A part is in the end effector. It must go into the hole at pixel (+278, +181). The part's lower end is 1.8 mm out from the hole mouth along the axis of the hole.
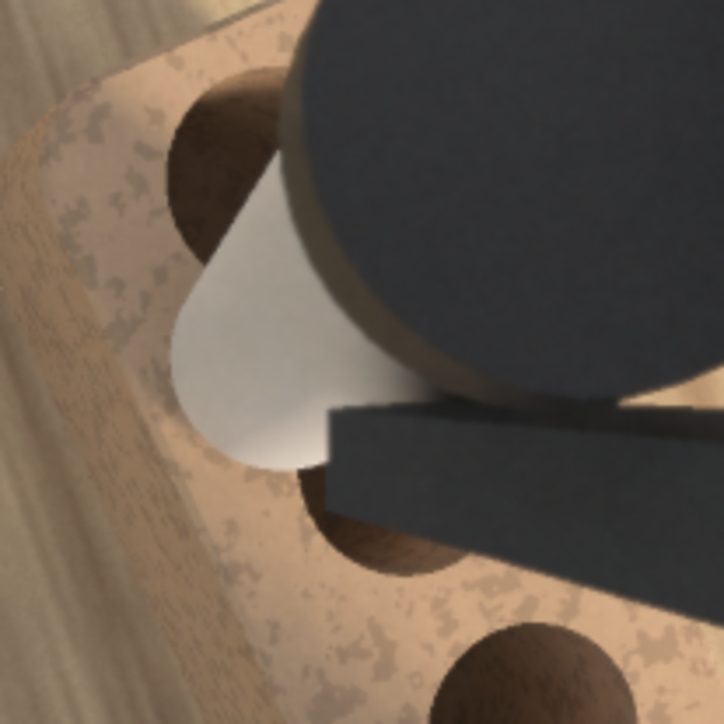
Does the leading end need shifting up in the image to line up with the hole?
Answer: yes
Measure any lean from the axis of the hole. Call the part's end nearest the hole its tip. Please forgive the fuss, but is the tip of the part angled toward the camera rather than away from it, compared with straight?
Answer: No
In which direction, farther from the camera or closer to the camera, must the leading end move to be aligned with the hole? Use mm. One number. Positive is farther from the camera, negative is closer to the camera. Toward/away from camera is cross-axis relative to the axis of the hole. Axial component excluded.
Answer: 5.4
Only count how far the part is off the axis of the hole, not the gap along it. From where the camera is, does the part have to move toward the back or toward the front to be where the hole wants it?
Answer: back
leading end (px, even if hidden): [280, 359]
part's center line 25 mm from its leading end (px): [313, 332]
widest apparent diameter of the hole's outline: 231 px
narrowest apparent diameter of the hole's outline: 220 px
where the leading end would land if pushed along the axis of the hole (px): [276, 359]
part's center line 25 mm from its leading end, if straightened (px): [348, 351]
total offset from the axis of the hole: 19.1 mm
